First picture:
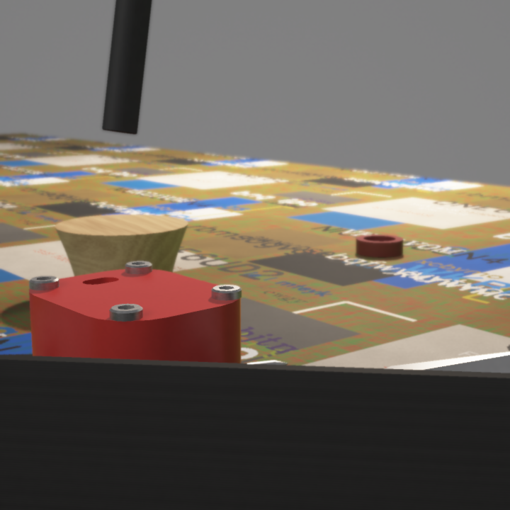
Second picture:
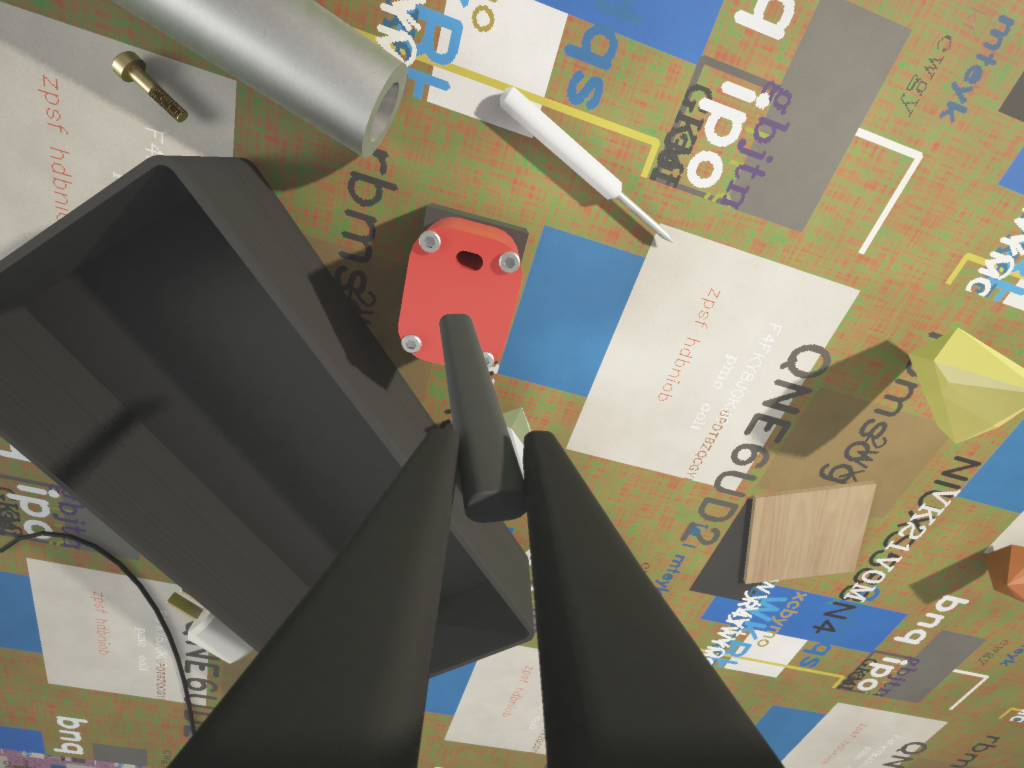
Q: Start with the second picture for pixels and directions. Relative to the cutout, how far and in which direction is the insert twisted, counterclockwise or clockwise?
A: It's twisted 12° counterclockwise.

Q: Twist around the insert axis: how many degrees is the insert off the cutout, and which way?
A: 12°, counterclockwise

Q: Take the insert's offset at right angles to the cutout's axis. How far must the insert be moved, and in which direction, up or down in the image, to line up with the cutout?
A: 9 mm up

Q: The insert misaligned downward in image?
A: Yes

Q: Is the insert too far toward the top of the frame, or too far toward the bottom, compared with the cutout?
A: Too far toward the bottom

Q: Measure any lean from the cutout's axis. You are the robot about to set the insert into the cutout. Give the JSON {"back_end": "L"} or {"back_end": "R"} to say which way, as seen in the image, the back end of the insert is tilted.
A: {"back_end": "R"}

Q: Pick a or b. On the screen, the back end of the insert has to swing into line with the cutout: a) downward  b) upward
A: b

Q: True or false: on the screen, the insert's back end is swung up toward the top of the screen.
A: False

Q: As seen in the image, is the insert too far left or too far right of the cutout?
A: Too far left

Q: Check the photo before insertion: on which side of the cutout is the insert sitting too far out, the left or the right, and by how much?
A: The left, 2 mm
